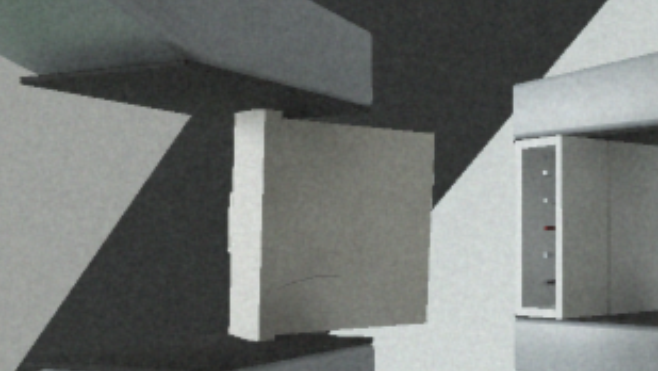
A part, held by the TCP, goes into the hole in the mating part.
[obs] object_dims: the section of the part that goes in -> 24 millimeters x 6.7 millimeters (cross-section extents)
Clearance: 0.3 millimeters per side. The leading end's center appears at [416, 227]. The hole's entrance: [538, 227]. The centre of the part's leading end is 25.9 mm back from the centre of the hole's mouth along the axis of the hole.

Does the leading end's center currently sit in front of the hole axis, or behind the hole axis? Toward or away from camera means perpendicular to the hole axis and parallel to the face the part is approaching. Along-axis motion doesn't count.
in front
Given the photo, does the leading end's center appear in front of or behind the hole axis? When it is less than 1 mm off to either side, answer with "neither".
in front
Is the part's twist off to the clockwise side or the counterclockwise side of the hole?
clockwise
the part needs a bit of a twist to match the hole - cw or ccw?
ccw
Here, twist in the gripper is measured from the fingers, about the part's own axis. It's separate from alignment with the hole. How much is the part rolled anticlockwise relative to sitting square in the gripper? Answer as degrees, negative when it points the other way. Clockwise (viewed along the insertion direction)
-5
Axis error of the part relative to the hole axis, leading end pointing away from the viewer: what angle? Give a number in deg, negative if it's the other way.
0
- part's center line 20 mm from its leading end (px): [275, 225]
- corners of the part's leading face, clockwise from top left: [405, 134], [436, 134], [428, 323], [397, 316]
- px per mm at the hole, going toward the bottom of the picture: 6.6
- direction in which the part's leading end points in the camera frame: [0.74, -0.02, 0.67]
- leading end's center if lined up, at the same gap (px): [399, 226]
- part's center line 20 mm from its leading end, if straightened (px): [275, 226]
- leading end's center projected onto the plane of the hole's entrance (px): [556, 229]
